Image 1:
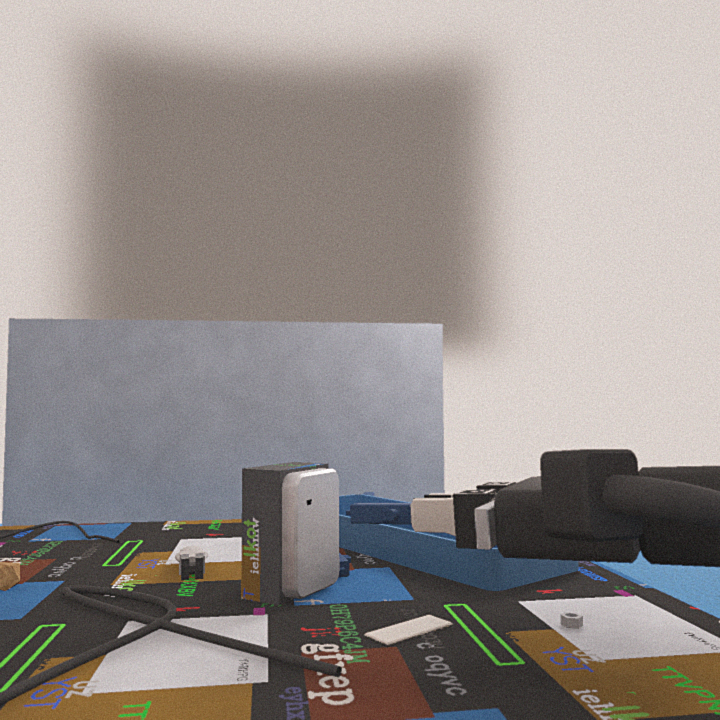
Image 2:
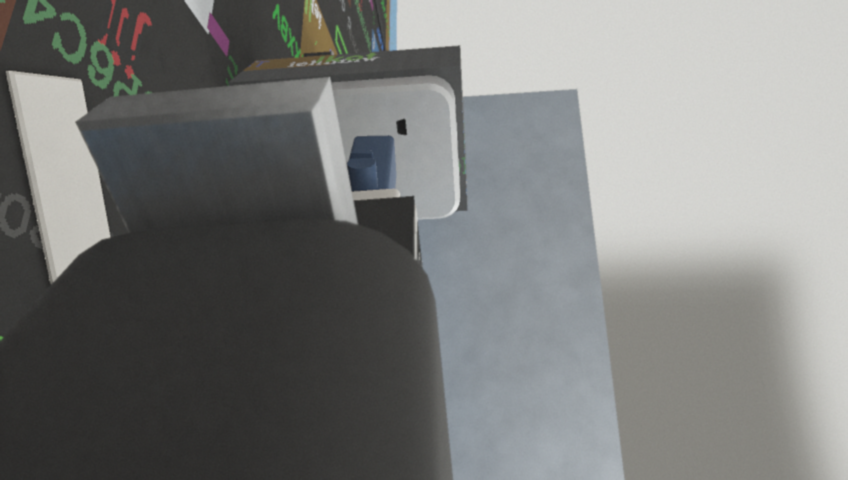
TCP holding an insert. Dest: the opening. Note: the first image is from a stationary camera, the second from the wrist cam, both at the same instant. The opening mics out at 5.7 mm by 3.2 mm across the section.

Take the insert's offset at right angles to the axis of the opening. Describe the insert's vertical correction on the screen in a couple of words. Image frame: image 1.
Move it up
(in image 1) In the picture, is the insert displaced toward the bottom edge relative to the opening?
Yes
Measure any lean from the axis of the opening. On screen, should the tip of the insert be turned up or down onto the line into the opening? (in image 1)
up
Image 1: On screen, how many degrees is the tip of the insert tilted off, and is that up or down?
4°, down
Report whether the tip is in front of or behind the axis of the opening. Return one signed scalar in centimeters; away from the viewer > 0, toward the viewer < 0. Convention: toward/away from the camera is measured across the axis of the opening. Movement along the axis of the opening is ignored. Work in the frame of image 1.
-0.44
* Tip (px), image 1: [347, 512]
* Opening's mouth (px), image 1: [309, 502]
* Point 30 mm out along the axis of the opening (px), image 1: [353, 505]
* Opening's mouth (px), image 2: [401, 127]
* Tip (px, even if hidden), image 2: [376, 150]
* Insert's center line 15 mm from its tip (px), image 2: [372, 176]
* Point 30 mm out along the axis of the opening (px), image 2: [390, 167]
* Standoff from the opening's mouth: 2.95 cm
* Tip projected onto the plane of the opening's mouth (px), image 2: [389, 112]
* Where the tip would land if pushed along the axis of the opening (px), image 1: [304, 509]
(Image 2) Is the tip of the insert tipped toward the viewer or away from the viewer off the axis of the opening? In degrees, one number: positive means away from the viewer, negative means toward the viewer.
-1
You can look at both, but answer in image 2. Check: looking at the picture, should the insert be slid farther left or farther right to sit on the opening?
Farther right
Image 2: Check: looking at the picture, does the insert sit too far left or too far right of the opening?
Too far left
